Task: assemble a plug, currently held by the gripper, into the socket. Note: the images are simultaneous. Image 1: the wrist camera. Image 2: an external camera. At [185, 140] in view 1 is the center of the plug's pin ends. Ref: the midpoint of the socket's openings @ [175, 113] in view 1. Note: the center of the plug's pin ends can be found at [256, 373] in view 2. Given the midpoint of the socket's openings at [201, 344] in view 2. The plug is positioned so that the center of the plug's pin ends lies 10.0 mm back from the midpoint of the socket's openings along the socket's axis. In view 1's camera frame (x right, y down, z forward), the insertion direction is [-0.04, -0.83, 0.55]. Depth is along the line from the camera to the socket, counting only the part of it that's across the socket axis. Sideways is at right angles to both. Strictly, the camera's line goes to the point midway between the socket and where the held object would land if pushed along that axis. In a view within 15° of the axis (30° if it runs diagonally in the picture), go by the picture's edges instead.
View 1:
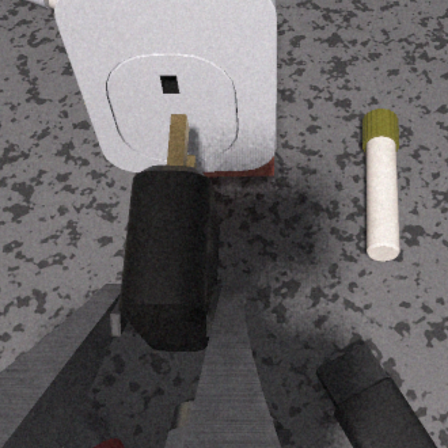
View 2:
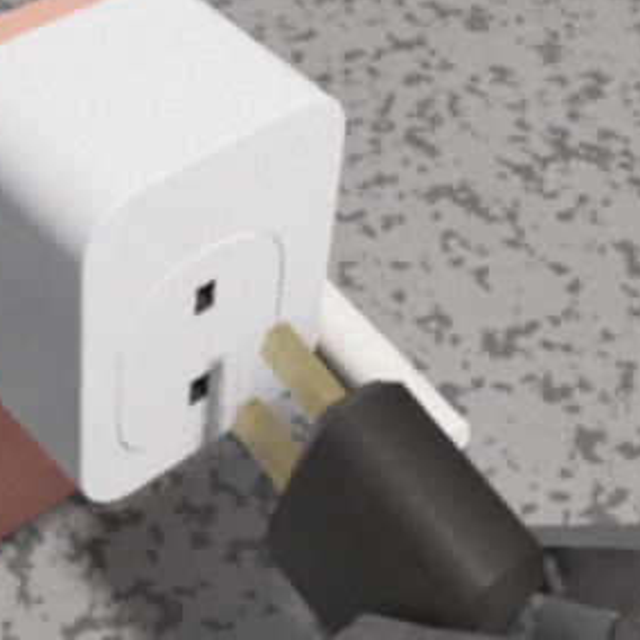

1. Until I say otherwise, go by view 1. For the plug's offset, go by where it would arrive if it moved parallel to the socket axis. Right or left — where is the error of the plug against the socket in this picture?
Right

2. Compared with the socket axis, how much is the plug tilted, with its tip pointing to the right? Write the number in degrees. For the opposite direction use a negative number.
0

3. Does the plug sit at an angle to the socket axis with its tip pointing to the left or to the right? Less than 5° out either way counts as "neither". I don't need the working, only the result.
neither

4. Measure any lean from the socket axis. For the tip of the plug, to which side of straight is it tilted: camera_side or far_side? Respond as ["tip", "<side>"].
["tip", "camera_side"]

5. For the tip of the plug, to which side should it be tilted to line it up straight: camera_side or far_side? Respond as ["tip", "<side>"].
["tip", "far_side"]
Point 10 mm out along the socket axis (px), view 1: [173, 140]
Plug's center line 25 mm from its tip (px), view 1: [178, 225]
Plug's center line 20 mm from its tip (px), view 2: [332, 469]
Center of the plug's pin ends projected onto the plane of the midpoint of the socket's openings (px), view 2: [216, 336]
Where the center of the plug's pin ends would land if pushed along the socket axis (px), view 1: [186, 113]

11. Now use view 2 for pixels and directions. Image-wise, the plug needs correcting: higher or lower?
Lower

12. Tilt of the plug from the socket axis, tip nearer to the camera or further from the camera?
Nearer

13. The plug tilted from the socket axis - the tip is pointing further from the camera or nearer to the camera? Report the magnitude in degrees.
9° nearer
